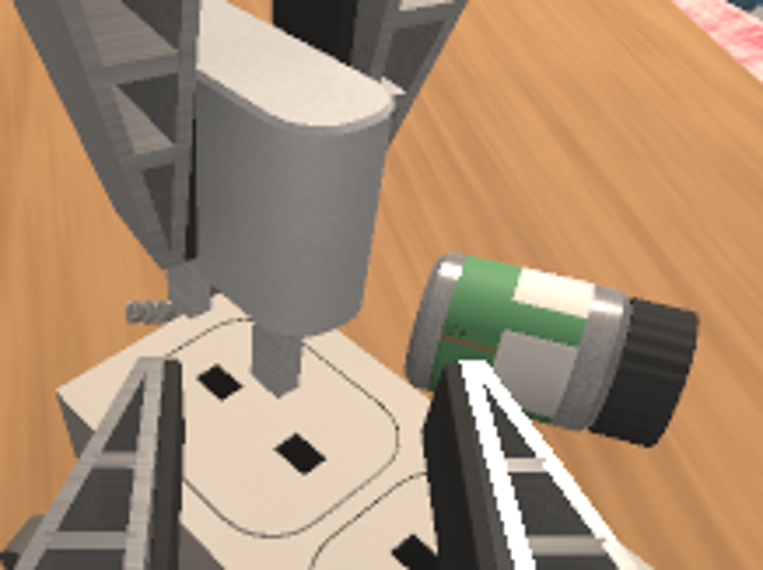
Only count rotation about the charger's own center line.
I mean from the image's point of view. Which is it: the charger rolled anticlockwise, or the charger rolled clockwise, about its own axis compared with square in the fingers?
anticlockwise
